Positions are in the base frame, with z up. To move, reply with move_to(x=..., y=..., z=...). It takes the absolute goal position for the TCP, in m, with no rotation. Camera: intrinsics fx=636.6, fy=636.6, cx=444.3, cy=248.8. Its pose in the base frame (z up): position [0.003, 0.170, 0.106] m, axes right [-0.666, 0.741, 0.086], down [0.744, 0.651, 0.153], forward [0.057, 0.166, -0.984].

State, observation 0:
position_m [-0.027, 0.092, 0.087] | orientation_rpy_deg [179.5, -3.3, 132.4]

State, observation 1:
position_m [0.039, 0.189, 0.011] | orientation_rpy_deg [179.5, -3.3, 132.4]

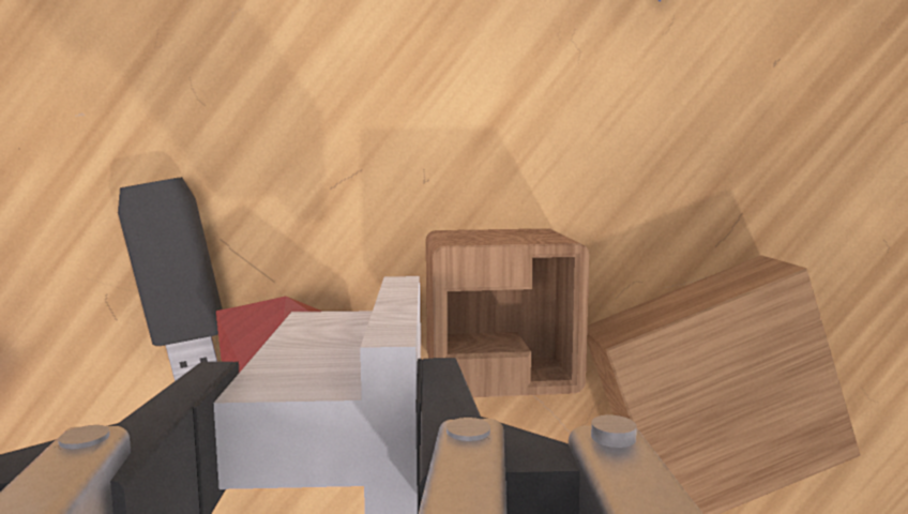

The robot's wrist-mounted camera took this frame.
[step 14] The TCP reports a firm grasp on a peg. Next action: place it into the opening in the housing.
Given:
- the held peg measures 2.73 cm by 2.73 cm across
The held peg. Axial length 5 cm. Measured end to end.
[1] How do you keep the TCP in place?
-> move_to(x=0.039, y=0.189, z=0.011)
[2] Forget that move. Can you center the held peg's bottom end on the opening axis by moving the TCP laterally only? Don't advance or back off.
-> move_to(x=0.015, y=0.215, z=0.011)
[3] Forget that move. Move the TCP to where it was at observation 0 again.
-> move_to(x=-0.027, y=0.092, z=0.087)
